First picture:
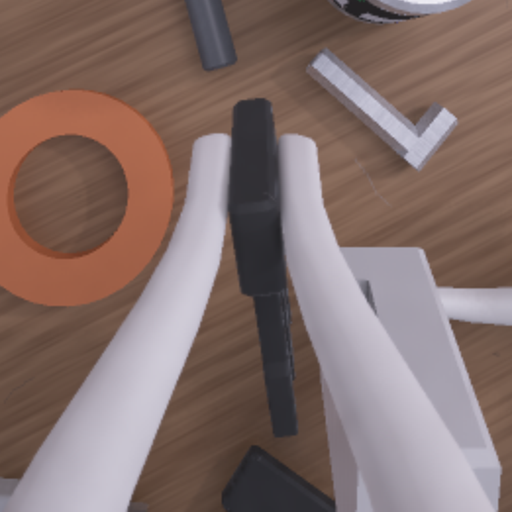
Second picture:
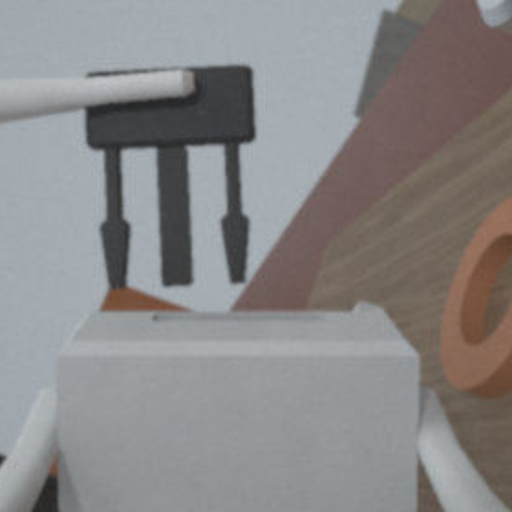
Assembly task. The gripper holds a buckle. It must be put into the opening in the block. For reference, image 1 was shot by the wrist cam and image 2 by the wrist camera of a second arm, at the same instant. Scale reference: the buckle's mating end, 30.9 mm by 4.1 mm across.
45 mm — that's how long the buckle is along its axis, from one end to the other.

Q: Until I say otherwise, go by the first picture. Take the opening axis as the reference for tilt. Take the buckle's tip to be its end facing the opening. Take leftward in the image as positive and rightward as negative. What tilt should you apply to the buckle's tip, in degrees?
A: 7.4°
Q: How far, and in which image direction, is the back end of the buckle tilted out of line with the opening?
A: 7.4° to the left
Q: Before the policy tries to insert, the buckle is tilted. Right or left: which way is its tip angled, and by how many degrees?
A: Right, 7.4 degrees
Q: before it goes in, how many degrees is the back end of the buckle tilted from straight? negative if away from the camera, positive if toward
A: +3.6°
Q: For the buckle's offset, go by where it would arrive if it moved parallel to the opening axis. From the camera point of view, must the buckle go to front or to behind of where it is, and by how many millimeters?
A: To behind, 14.5 mm
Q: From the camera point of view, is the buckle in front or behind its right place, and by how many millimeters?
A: In front, 14.5 mm
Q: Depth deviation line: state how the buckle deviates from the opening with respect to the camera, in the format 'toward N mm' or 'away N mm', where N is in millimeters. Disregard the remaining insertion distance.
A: toward 14.5 mm
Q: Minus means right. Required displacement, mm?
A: -15.5 mm
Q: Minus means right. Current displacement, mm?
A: 15.5 mm
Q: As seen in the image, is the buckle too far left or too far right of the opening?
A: Too far left
